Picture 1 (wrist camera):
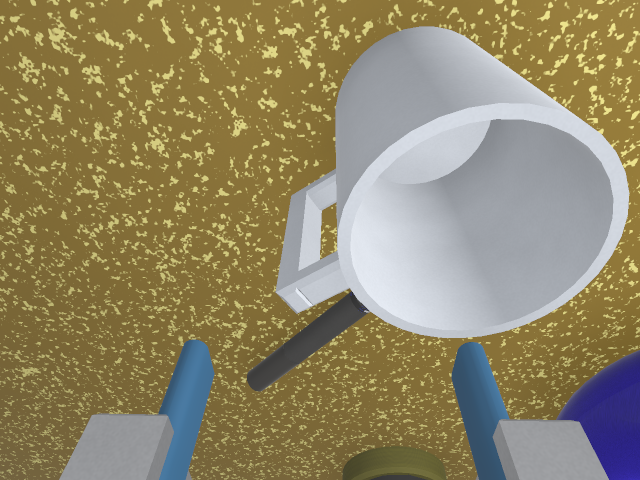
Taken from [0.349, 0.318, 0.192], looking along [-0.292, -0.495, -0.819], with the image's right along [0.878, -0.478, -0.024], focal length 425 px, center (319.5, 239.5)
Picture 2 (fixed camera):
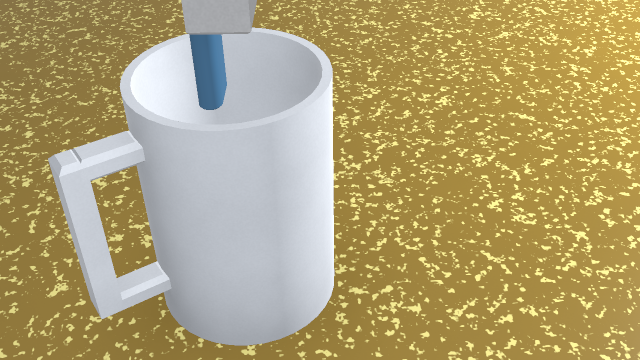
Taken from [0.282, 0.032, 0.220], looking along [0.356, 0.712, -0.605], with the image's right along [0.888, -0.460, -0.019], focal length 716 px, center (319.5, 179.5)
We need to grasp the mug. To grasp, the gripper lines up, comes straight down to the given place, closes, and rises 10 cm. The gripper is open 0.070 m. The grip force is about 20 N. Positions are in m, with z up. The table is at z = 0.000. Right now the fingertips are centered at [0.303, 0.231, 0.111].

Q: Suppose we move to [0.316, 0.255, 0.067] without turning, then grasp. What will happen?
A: It's held firmly, and lifts cleanly.

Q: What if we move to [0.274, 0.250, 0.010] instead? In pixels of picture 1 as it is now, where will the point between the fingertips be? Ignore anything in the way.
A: [260, 186]

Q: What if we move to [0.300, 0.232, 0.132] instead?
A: [318, 429]

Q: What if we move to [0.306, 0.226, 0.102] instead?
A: [347, 341]
